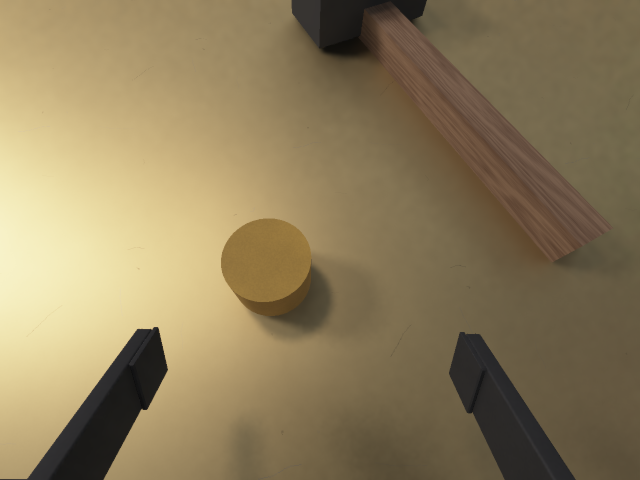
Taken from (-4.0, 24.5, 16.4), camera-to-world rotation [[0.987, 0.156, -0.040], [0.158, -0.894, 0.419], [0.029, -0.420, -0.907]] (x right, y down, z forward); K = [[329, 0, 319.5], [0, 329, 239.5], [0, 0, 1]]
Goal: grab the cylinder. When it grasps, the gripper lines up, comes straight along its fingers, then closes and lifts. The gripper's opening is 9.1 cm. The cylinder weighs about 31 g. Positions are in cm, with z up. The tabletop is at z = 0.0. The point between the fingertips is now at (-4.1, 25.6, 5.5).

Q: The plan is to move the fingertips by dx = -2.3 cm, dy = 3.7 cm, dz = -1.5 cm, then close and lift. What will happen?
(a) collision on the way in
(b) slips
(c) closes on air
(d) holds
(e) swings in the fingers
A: c

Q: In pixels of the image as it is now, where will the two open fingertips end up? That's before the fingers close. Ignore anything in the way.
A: (156, 248) and (382, 253)

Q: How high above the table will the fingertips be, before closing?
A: 4.0 cm

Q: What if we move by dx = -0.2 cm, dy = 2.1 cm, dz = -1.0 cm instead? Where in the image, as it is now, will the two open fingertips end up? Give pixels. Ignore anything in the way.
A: (190, 292) and (437, 297)
